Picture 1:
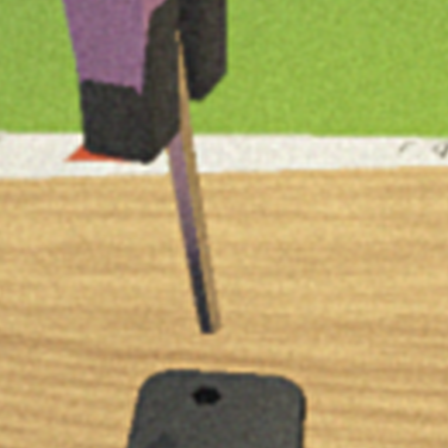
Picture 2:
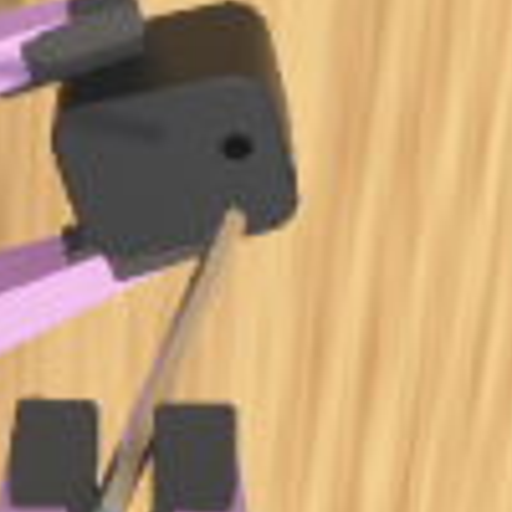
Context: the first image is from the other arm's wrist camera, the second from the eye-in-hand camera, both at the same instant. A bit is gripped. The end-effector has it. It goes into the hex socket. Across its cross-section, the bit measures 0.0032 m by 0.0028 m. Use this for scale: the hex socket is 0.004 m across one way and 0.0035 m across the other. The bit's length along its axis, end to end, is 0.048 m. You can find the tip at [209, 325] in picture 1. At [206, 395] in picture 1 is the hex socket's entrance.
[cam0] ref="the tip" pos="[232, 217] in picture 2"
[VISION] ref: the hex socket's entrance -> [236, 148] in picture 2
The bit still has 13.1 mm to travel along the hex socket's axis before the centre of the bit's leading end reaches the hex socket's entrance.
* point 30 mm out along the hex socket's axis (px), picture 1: [202, 208]
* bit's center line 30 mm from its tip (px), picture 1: [181, 155]
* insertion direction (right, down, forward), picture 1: [-0.03, 0.84, 0.53]
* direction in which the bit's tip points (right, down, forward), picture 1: [0.04, 0.69, 0.72]
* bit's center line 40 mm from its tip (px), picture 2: [130, 458]
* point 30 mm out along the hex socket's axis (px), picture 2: [243, 304]
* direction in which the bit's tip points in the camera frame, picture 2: [0.23, -0.41, 0.88]
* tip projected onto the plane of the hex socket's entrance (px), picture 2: [230, 155]
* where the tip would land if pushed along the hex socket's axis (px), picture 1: [211, 400]

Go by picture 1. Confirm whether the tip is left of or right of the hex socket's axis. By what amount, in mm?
right, 0.6 mm

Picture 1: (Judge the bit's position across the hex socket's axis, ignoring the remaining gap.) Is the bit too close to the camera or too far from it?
Too close

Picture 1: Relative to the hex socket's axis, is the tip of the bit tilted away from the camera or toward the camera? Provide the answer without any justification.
away

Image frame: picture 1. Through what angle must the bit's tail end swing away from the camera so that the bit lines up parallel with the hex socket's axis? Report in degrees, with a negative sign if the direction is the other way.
14

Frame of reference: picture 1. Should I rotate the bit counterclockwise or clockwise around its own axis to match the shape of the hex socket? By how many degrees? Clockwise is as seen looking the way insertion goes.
Unclear from this view: probably between 14° clockwise and 30° counterclockwise. A closer look or another angle would help.

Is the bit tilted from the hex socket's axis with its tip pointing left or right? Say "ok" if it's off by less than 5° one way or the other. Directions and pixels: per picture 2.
right

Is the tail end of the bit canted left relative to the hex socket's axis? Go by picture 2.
yes
